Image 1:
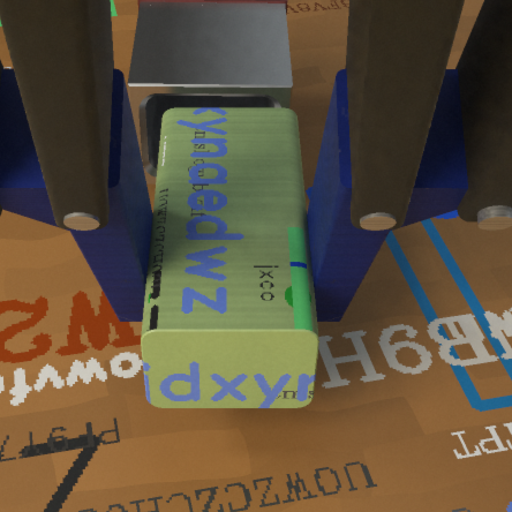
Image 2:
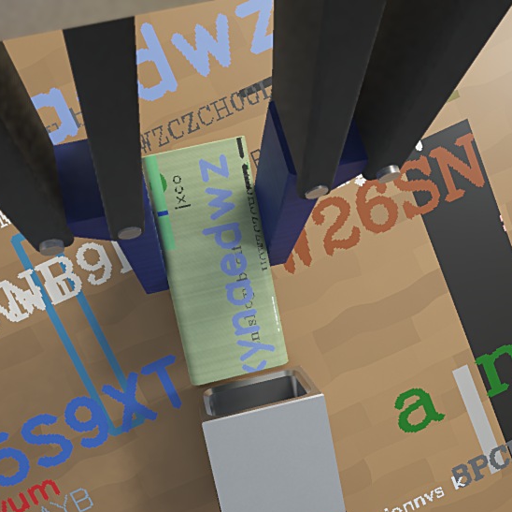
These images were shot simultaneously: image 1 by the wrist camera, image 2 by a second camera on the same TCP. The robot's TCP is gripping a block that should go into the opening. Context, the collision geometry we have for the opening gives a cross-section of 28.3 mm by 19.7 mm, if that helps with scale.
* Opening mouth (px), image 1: (210, 138)
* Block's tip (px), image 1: (229, 146)
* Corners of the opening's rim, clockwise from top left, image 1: (144, 98), (276, 99), (272, 174), (149, 173)
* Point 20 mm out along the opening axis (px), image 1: (209, 193)
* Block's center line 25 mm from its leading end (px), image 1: (229, 223)
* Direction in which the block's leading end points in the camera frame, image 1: [0.00, -0.70, 0.71]
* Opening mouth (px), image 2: (255, 391)
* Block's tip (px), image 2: (236, 364)
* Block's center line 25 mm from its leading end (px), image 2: (218, 280)
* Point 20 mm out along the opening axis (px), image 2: (241, 328)
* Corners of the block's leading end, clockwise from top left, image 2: (187, 365), (275, 344), (290, 363), (191, 387)
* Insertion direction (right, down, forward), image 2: [0.20, 0.96, 0.17]
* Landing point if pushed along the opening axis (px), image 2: (244, 401)
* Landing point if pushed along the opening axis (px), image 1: (229, 116)

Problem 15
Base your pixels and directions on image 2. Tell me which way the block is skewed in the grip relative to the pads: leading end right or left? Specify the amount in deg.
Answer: 0.0°

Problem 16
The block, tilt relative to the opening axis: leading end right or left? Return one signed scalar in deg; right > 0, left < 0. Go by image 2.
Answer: 0.0

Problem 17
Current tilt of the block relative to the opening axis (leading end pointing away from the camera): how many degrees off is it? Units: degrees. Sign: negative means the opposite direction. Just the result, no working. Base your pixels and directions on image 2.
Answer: 0.0

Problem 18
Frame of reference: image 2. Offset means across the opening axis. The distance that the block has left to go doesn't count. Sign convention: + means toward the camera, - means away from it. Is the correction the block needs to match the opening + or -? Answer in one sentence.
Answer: The correction is -.

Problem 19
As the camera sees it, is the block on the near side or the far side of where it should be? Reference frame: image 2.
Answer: the near side
